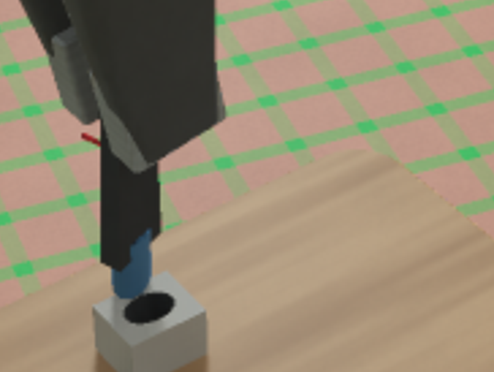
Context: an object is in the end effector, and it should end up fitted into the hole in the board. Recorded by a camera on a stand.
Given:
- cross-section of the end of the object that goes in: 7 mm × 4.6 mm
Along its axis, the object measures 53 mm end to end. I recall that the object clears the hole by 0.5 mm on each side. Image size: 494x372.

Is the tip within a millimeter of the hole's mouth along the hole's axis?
Yes
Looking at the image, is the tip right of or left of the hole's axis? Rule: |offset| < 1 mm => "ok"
Left
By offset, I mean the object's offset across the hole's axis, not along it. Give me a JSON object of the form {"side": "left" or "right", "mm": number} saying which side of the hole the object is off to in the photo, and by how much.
{"side": "left", "mm": 2.2}
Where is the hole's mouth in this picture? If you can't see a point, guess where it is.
(149, 307)
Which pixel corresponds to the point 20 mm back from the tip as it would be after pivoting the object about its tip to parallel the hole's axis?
(124, 177)
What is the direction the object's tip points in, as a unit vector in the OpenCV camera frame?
[0.00, 0.73, 0.69]
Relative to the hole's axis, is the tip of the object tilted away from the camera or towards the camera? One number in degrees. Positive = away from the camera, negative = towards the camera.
2
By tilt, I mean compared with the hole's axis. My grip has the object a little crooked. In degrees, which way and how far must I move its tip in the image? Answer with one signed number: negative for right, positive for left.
-2°
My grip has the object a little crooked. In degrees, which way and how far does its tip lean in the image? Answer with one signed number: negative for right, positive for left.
2°
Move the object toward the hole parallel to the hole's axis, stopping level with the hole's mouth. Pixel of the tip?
(131, 287)
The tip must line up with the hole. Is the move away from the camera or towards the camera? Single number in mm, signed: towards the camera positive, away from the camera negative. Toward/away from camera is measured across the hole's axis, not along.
4.5
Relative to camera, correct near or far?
Near
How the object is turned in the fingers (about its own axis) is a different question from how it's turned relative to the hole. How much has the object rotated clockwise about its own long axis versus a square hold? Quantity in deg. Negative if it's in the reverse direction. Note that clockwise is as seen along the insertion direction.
-20
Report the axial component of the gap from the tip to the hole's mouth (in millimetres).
0.2 mm
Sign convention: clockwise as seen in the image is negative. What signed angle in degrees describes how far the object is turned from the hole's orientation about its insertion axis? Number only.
20
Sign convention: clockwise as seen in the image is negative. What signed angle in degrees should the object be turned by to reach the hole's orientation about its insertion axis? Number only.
-20
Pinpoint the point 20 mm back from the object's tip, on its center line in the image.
(130, 180)
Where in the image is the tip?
(131, 286)
